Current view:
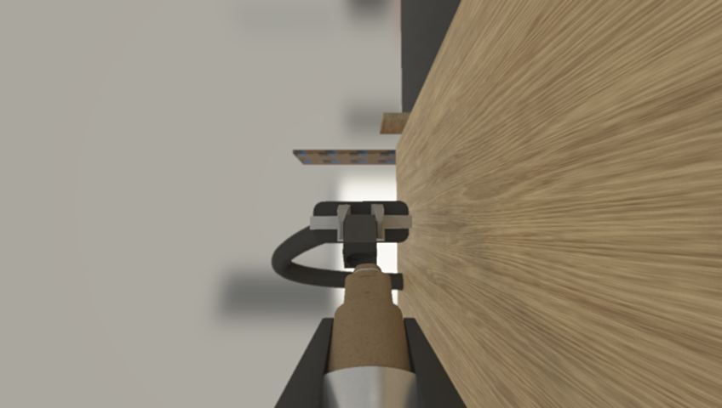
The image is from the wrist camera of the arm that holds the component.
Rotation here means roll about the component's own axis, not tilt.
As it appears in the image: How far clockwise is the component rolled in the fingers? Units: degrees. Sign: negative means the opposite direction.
-4.5
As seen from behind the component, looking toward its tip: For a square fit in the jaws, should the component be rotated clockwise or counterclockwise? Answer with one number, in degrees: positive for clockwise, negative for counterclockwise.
4.5
